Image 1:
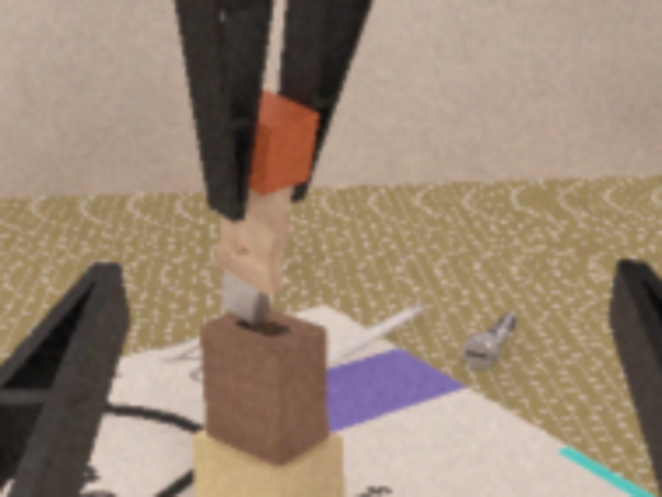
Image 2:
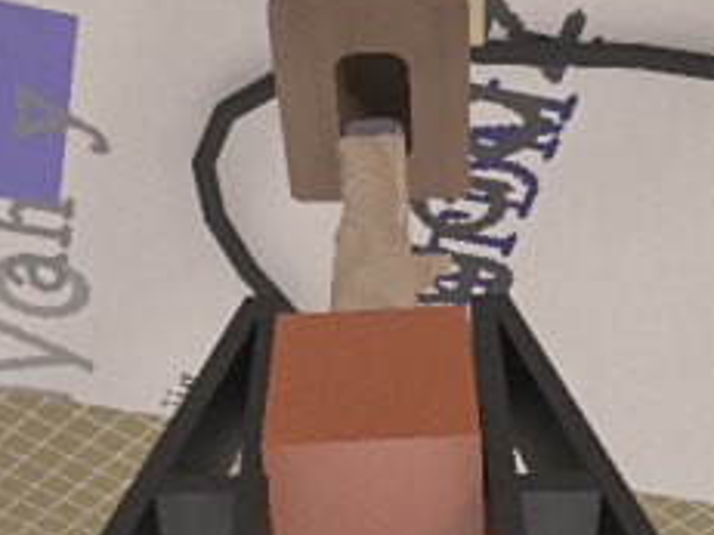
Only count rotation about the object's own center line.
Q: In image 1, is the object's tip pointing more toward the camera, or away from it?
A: Away
